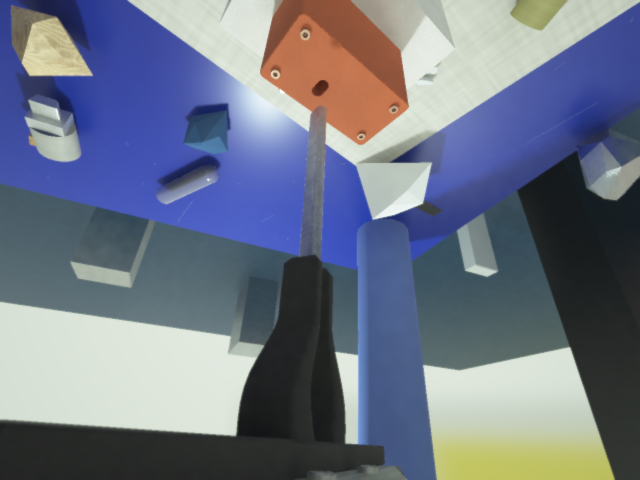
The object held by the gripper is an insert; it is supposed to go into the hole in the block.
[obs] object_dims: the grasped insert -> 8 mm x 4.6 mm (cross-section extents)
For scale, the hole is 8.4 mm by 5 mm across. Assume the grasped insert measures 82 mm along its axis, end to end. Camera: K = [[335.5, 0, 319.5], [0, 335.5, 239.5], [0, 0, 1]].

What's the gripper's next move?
It's lined up and straight, so slide it straight in.
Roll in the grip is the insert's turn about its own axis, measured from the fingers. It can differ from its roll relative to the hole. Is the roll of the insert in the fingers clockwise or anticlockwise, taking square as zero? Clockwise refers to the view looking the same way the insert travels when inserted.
anticlockwise
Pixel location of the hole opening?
(320, 88)
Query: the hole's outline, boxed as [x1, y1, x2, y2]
[311, 80, 328, 96]
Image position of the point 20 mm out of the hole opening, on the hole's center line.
(318, 119)
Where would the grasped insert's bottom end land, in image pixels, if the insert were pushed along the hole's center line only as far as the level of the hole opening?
(320, 88)
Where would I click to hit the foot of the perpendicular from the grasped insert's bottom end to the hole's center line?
(318, 113)
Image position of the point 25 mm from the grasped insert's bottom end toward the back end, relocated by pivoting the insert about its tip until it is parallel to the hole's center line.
(315, 158)
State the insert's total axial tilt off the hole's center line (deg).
0
